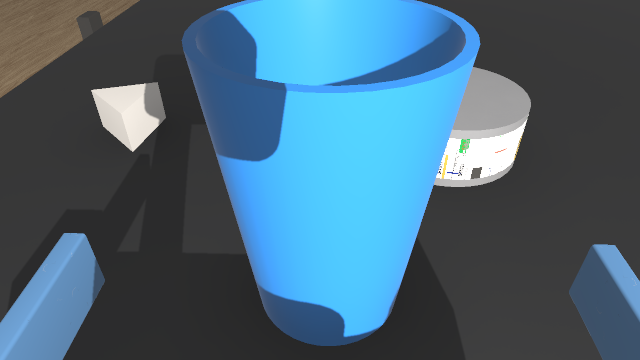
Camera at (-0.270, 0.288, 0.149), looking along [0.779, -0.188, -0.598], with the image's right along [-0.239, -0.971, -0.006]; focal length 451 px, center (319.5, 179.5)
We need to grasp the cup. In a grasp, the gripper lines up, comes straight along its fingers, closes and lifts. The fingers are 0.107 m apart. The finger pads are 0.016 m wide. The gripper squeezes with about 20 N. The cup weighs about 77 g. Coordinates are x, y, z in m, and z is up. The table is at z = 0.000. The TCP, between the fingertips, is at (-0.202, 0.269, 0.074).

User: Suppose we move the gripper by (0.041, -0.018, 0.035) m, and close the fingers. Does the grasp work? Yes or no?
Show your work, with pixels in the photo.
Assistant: Open fingertips: (152, 36) and (573, 39)
Their height above the table: 0.109 m
Way in: clear.
The fingers overlap it by 0.029 m from their tips.
Width at the pads: 0.073 m
Once gripped, the pads press on it about 20° from head-on.
Weight: about 77 g
Center of mass: (328, 189)
The pads can hold that.
Answer: Yes

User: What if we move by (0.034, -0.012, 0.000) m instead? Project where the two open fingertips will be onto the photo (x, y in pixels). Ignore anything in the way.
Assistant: (156, 164) and (529, 170)

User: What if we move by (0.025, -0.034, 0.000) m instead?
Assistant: (239, 171) and (623, 178)
